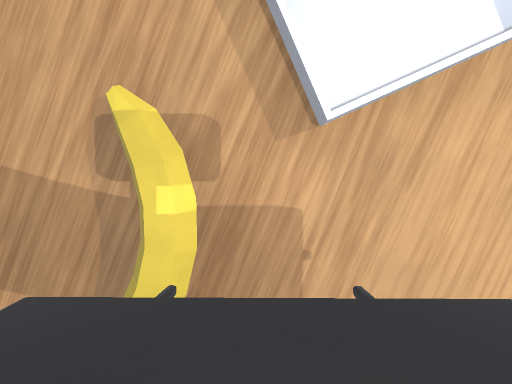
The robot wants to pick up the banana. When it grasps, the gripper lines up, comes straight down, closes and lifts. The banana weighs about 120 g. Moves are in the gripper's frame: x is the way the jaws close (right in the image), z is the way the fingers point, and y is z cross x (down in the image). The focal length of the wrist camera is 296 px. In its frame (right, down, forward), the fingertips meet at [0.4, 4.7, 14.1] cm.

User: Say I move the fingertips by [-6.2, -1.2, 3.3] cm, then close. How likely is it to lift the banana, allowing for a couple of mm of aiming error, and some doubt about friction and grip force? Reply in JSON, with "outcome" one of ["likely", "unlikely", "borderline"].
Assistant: {"outcome": "borderline"}

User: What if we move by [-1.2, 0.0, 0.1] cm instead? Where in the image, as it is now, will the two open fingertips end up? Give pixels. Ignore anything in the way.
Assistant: [151, 288] and [326, 289]

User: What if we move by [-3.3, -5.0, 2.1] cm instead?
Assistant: [124, 183] and [279, 182]

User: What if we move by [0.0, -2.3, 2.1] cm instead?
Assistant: [186, 232] and [341, 232]

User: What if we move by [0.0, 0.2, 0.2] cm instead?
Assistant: [177, 292] and [352, 292]

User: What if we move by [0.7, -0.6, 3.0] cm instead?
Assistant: [202, 258] and [349, 258]

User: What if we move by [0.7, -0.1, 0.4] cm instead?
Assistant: [193, 284] and [365, 284]

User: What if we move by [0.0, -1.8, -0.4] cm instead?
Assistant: [172, 256] and [356, 256]
